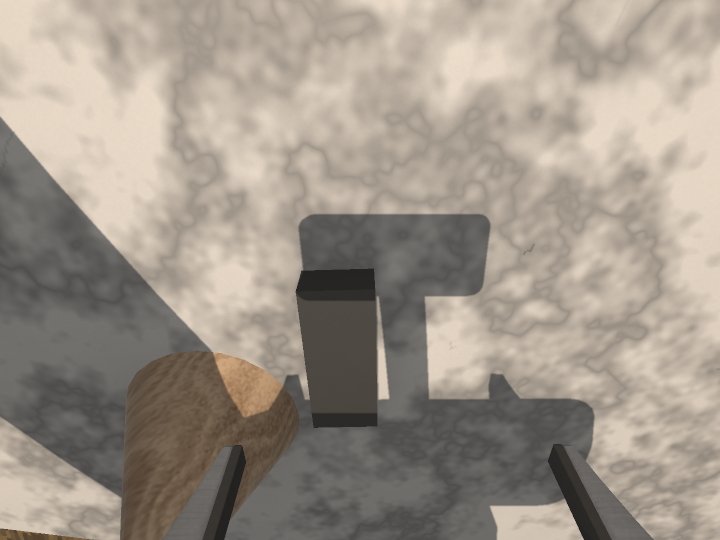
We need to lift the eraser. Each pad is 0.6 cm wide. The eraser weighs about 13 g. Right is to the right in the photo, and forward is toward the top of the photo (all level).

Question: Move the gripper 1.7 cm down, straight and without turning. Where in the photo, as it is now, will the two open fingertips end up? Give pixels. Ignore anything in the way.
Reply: (261, 395) and (522, 394)

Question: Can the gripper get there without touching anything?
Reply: Yes

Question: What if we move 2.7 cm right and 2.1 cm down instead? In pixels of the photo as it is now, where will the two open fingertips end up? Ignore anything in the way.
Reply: (362, 383) and (614, 382)

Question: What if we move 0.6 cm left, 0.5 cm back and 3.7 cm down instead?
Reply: (256, 358) and (476, 357)
